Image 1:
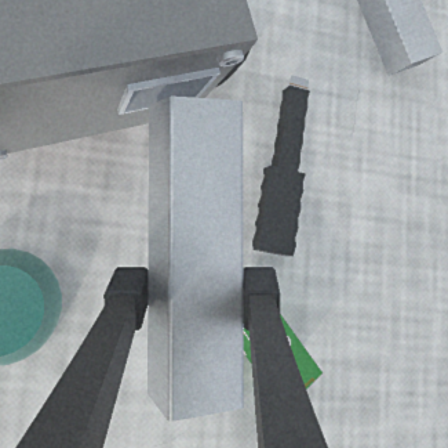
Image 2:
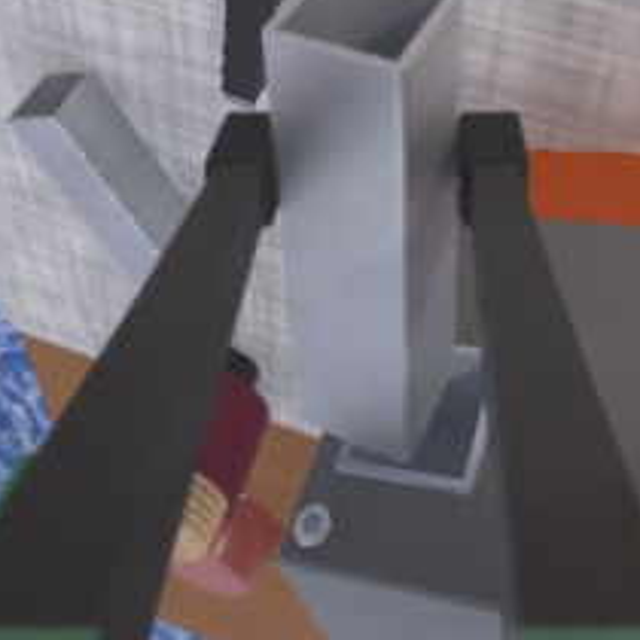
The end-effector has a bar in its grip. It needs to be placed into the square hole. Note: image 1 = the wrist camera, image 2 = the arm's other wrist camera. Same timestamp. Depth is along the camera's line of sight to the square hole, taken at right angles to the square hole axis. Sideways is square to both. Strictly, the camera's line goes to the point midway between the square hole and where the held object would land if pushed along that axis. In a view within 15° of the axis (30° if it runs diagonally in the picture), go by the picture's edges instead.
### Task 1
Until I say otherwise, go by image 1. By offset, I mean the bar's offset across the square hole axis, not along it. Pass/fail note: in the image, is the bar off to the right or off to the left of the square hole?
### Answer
Off to the right
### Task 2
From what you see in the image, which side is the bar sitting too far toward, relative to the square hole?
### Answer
The right
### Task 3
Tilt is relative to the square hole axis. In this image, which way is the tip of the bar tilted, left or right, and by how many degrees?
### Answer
Right, 15 degrees
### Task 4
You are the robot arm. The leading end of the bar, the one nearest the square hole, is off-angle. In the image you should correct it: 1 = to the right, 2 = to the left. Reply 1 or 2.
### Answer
2
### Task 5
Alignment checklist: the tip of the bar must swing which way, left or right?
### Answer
left
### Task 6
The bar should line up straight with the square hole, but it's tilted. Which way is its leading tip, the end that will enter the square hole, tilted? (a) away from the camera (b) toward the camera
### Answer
b
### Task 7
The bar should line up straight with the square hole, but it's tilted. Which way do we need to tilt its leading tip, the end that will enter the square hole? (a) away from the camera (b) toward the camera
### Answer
a
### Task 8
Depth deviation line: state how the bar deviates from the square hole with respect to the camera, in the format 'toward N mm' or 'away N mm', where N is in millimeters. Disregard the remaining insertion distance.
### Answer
away 2 mm
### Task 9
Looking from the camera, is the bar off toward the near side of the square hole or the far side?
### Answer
Far side
